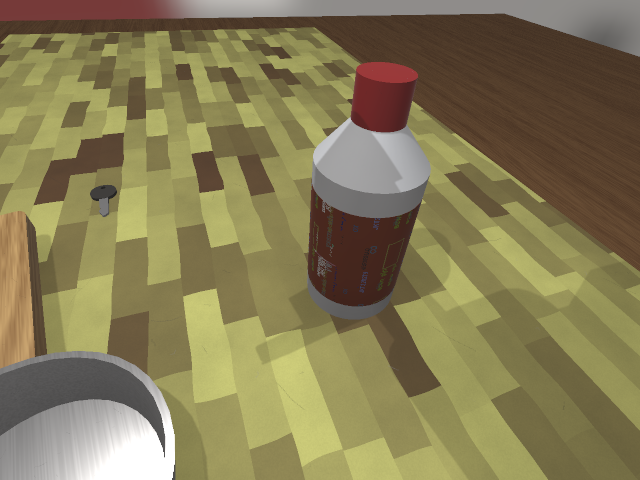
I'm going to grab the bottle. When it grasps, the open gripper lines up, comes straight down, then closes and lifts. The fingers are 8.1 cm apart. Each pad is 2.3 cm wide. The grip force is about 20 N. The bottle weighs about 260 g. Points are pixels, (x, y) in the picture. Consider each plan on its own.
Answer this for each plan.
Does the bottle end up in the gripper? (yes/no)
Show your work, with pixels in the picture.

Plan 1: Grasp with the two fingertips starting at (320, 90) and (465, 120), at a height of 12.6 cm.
Way in: clear.
The fingers overlap it by 2.3 cm from their tips.
They meet a corner or a slope.
That's too steep for friction to hold.
Answer: no

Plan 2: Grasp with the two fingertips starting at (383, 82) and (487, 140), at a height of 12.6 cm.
Way in: clear.
Between the pads: nothing. They close 1.0 cm to the side of it.
Answer: no

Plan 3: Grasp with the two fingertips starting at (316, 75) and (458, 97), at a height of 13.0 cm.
Way in: clear.
Between the pads: nothing. They close 1.2 cm to the side of it.
Answer: no
